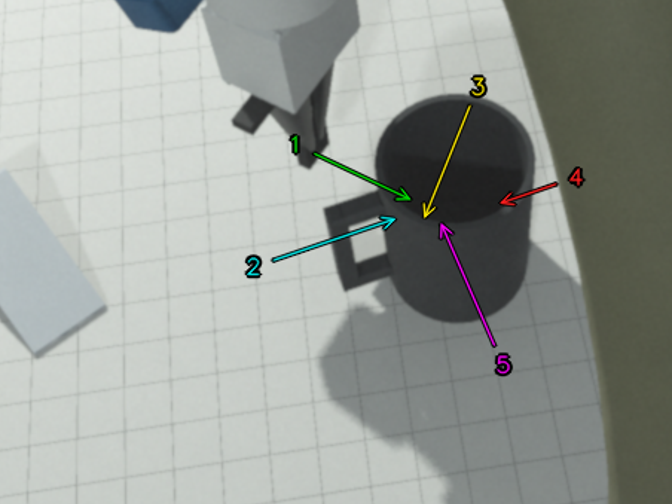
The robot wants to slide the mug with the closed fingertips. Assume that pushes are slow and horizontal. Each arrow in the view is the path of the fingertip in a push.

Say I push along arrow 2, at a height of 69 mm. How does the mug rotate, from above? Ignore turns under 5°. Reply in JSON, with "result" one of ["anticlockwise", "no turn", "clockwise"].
{"result": "no turn"}
